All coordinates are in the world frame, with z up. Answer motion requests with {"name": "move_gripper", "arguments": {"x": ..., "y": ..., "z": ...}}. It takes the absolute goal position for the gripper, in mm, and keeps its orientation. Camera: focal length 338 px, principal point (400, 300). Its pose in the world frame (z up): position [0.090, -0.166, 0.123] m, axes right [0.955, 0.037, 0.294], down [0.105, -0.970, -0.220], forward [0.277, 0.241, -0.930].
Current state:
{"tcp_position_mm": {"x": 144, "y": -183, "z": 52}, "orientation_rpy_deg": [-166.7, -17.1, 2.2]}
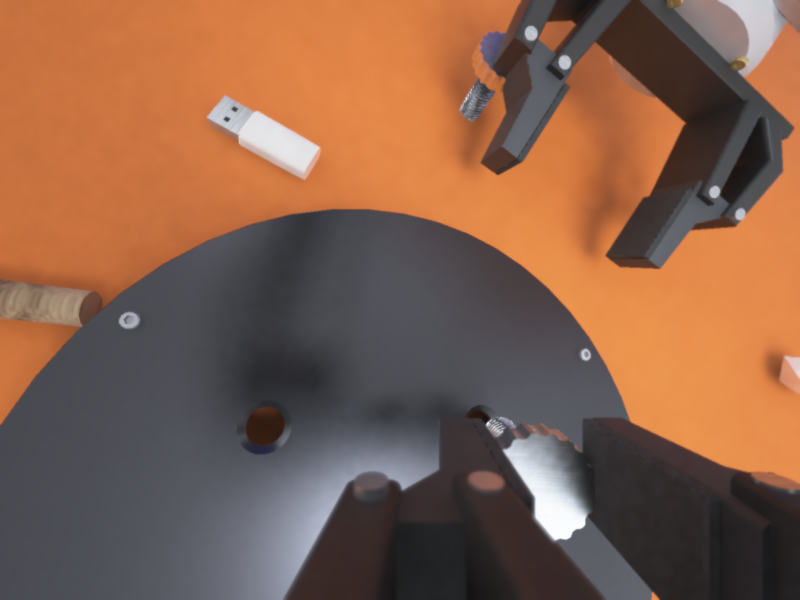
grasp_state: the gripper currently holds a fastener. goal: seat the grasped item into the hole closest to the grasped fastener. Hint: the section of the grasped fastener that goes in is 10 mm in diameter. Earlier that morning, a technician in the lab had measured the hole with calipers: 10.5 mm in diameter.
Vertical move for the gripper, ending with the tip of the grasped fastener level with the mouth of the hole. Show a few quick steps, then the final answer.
Now at {"x": 144, "y": -183, "z": 52}
Move by {"x": 0, "y": 0, "z": -10}
x: 144 + 0 = 144
y: -183 + 0 = -183
z: 52 - 10 = 42
Final answer: {"name": "move_gripper", "arguments": {"x": 144, "y": -183, "z": 42}}
